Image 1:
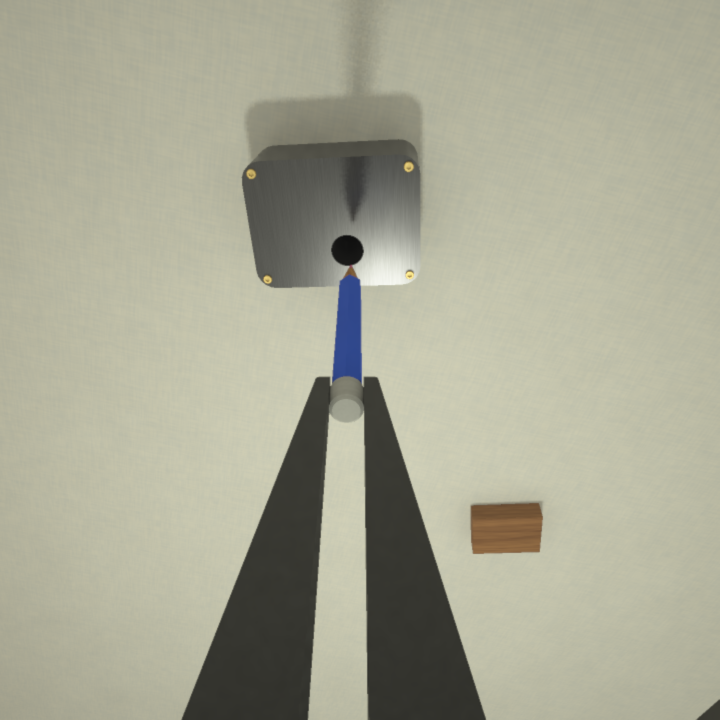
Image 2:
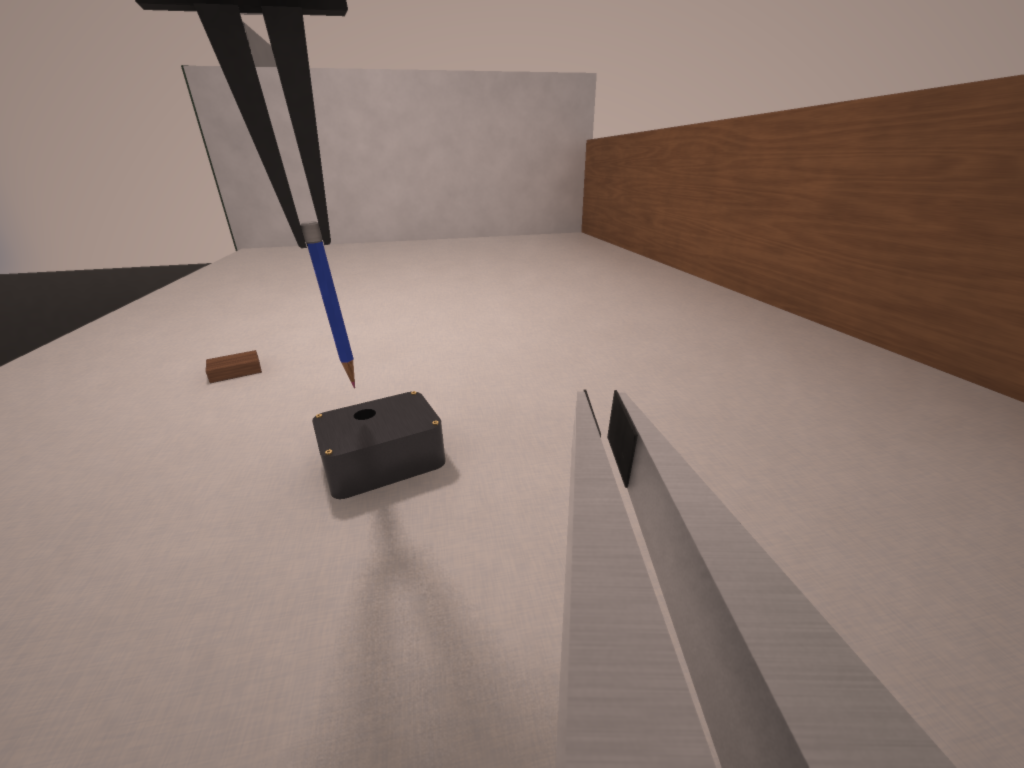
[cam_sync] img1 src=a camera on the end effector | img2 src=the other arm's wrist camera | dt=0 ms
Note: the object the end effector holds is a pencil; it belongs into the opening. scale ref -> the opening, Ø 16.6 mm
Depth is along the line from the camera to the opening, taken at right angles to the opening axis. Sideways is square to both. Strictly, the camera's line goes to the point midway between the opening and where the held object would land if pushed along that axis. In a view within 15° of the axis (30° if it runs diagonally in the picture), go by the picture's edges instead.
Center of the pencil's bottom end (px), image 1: [351, 265]
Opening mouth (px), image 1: [347, 250]
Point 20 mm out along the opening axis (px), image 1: [344, 265]
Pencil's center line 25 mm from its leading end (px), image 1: [350, 287]
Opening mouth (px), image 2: [364, 414]
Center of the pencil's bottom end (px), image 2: [354, 388]
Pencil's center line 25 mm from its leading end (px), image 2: [346, 357]
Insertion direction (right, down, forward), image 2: [0.02, 0.89, 0.46]
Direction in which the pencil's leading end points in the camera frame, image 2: [0.06, 0.87, 0.50]
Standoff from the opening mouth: 24.3 mm
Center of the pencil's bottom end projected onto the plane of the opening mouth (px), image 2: [360, 416]
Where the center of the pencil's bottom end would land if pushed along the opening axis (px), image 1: [354, 247]
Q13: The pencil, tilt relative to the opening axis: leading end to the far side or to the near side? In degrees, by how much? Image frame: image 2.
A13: Far side, 2 degrees
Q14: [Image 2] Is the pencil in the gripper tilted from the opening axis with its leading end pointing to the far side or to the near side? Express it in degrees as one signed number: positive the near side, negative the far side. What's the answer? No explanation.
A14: -2
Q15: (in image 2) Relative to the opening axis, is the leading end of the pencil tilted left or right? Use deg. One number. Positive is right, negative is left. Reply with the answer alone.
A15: 3
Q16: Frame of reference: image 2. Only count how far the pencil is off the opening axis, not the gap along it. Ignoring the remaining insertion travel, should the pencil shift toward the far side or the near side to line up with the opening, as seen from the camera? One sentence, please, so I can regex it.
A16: It should shift toward the far side.
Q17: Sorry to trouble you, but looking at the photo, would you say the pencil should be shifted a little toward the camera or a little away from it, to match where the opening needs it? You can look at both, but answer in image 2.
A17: away
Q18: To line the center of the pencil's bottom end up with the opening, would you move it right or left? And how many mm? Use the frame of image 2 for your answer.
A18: Right, 3.4 mm
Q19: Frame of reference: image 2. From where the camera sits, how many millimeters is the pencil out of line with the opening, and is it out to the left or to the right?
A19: 3.4 mm, to the left
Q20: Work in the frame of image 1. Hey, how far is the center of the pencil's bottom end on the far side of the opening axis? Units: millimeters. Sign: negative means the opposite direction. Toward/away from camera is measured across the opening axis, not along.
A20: -2.4
